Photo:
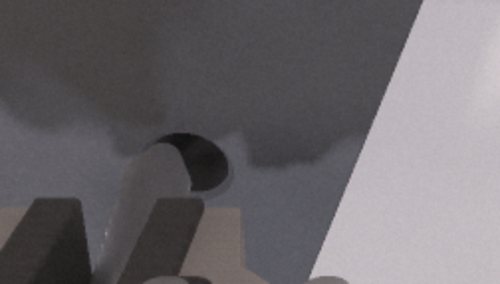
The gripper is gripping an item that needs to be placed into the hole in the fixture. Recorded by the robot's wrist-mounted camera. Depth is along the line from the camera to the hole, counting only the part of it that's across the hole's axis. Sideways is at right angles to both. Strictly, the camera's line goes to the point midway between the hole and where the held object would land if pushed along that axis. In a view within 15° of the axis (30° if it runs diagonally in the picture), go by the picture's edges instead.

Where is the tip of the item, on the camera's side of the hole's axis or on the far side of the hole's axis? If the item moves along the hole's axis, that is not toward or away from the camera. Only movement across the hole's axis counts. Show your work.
Tip at (164, 155), hole at (187, 167)
Gap along the axis ≈ 5.3 mm
Pushed straight in, it lands at (173, 128)
Its miss has a component of 33.6 px towards the camera
Scale that way ≈ 5.48 px/mm
Offset = 33.6 / 5.48 = 6.1 mm
Answer: camera's side
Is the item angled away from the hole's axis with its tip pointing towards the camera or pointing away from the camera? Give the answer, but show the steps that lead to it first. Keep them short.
If it were straight, the item would be seen about 45° from end-on
It's seen about 41° from end-on
Its back end leans 45 - 41 = 4° towards the camera, so its tip points away from the camera
Answer: away
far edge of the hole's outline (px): (179, 193)
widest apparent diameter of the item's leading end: 33 px
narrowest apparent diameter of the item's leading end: 24 px
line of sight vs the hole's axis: 45°
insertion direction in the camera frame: [0.05, -0.70, 0.71]
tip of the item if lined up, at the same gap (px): (179, 195)
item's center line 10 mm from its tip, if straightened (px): (147, 210)
